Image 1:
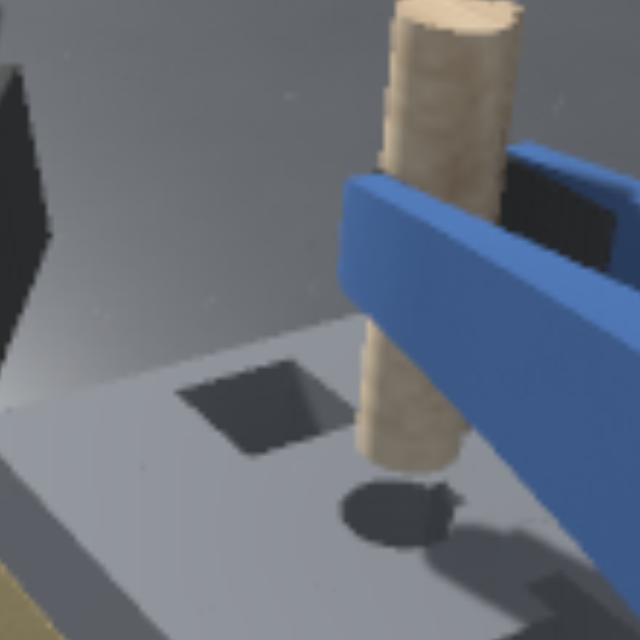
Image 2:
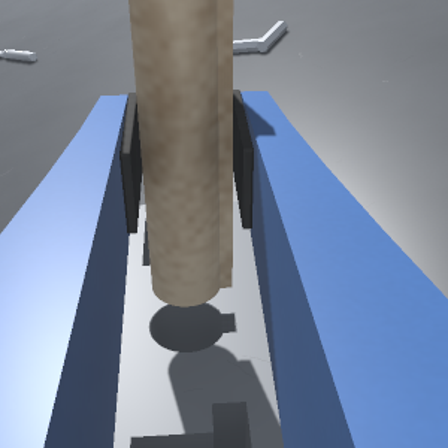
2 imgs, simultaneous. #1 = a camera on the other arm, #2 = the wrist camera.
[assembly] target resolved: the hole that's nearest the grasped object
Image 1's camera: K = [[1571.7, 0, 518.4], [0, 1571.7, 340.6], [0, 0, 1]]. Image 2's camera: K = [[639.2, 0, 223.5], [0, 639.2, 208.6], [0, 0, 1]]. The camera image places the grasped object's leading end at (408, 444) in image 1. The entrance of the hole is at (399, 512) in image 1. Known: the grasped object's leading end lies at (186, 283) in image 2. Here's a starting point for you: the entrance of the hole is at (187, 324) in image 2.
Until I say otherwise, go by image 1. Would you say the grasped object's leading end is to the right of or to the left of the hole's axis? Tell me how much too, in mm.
Right, 0.3 mm

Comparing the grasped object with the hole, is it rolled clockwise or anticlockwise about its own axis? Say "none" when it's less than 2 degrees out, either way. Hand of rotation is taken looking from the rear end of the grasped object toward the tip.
none

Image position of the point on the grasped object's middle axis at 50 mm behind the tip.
(448, 75)

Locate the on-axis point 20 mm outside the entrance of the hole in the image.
(413, 382)

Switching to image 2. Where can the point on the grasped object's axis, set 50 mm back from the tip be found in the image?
(174, 28)

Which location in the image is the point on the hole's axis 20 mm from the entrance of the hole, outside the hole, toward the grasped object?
(183, 244)

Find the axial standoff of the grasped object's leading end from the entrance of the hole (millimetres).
10.8 mm

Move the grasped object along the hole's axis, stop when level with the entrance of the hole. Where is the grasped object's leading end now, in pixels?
(188, 325)

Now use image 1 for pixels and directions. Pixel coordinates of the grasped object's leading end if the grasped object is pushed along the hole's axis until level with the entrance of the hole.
(401, 513)
